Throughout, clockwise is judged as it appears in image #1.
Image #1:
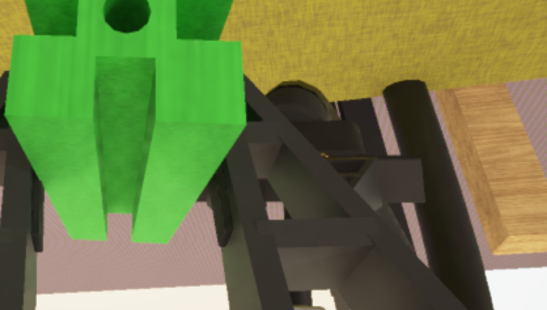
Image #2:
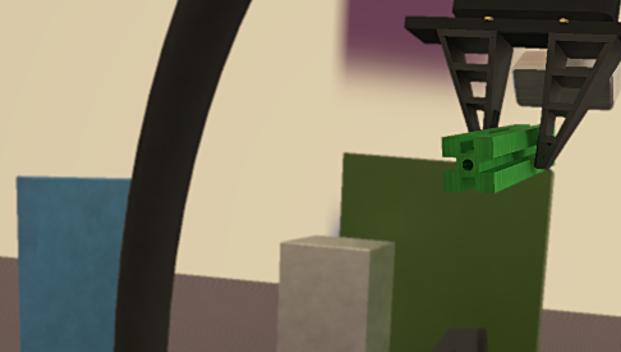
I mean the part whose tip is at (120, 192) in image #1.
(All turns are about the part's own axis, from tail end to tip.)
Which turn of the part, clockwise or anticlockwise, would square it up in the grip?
Anticlockwise

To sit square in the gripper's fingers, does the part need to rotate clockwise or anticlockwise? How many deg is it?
5° anticlockwise

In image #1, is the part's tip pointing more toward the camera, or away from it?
Away
